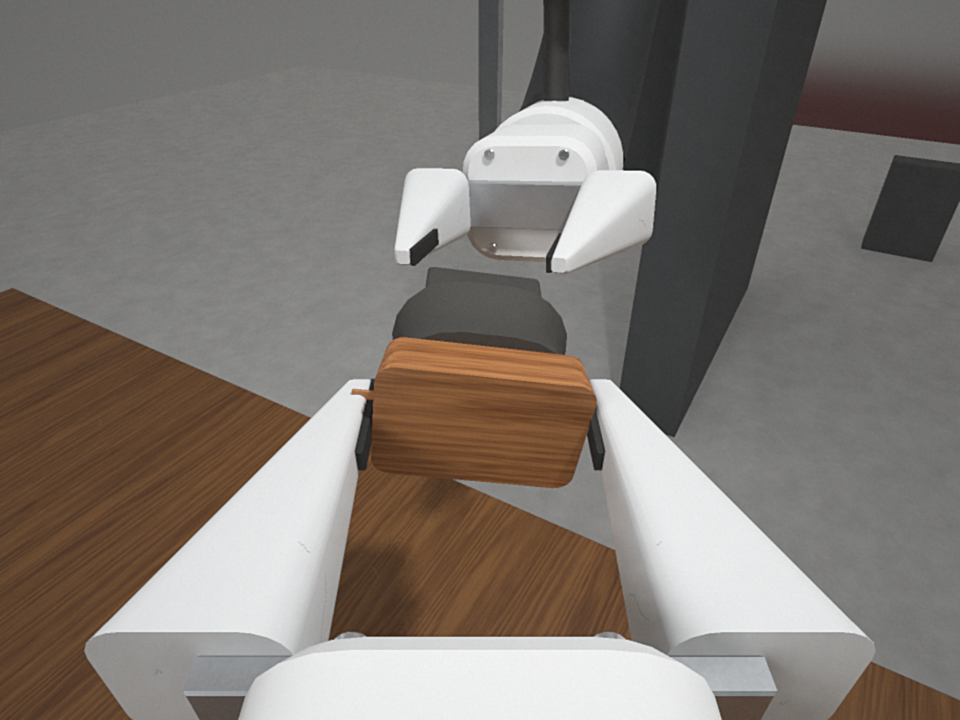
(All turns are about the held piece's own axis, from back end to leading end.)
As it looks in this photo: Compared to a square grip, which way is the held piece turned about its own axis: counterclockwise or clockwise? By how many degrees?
clockwise, 7.6°
